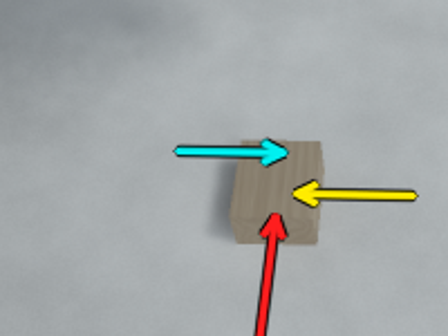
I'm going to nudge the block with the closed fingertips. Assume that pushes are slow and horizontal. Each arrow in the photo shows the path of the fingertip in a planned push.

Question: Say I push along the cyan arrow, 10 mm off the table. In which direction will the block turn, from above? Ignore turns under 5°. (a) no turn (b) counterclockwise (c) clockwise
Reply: c

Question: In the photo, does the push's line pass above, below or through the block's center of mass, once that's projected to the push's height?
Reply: Above it

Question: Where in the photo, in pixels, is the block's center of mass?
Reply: (278, 192)

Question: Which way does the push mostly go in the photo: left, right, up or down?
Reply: right
